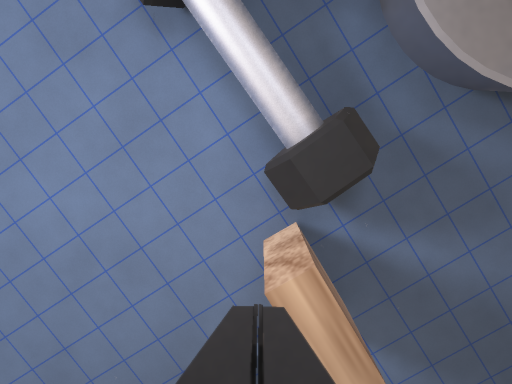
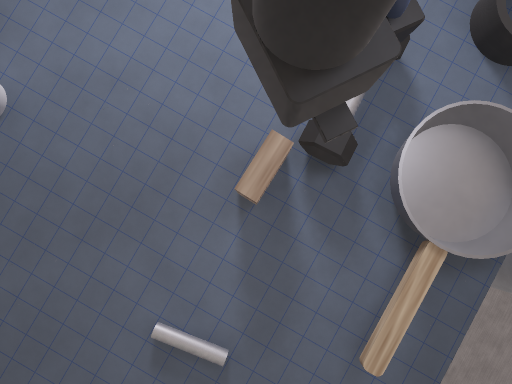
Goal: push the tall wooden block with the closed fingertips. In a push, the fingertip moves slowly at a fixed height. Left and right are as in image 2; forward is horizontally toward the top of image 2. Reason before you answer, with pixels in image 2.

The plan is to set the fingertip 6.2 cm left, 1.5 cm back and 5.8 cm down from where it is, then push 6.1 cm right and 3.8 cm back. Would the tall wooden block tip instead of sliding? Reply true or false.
Center of mass: [263, 170]
Path: [219, 139] to [281, 178]
The push is 5.9 cm up, and the edge of the base is 1.2 cm past the center of mass.
Tipping takes table friction over about 0.2, and most tables have more.
Answer: true
